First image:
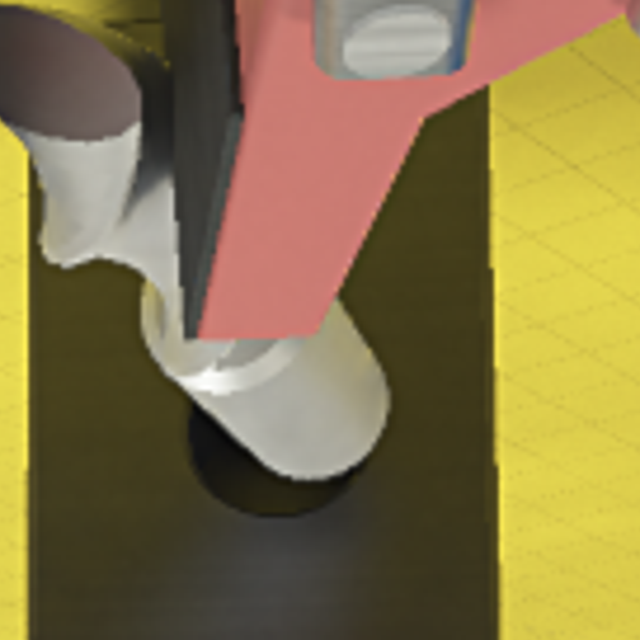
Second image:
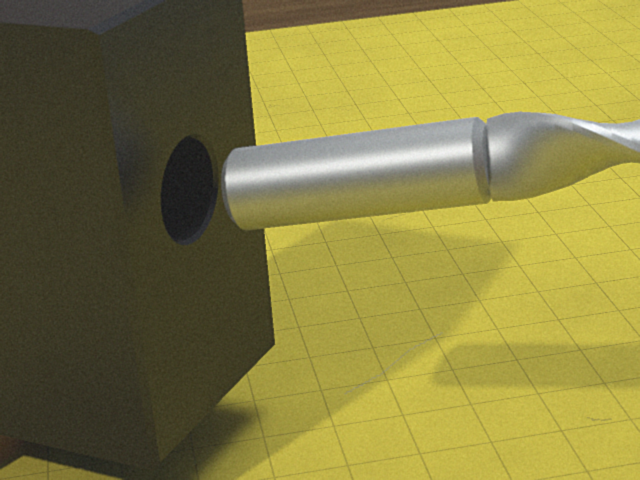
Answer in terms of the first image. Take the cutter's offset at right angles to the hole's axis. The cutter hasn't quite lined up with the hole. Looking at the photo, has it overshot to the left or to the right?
It has overshot to the right.
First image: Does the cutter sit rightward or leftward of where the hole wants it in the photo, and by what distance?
Rightward, 3.1 mm
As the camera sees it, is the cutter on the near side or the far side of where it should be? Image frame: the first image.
the near side
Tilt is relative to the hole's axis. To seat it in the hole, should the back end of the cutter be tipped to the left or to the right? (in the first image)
right
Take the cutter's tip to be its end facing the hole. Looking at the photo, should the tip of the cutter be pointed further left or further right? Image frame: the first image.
It should be pointed further left.
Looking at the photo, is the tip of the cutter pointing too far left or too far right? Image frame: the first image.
It's pointing too far right.
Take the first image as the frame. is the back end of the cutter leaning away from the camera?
no
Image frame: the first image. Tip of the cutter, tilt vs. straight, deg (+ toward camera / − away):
-10°
